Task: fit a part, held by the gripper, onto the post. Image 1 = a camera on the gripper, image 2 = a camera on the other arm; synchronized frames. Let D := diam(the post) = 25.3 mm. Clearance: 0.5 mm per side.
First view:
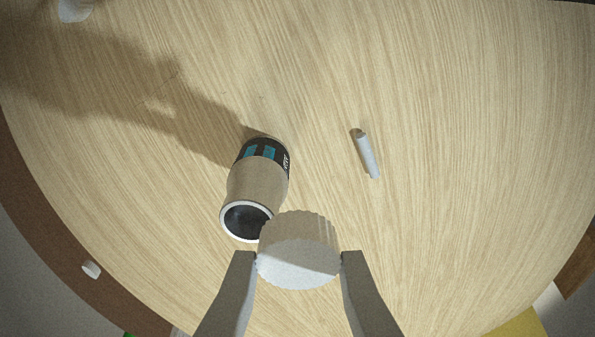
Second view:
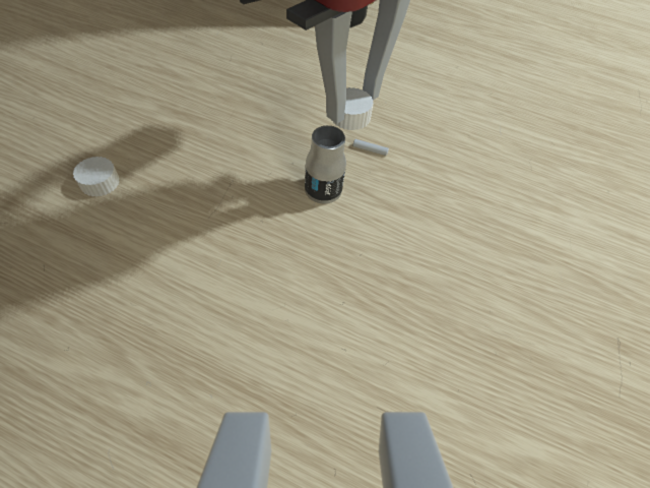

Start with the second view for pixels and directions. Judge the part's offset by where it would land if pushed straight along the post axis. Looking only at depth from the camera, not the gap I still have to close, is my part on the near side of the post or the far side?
It's on the far side.
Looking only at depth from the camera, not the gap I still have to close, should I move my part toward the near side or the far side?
Toward the near side.
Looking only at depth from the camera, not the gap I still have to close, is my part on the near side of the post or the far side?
It's on the far side.
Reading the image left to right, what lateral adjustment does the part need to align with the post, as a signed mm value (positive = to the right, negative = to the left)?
-14.0 mm
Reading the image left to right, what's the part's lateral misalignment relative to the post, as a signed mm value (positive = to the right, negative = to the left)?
+14.0 mm
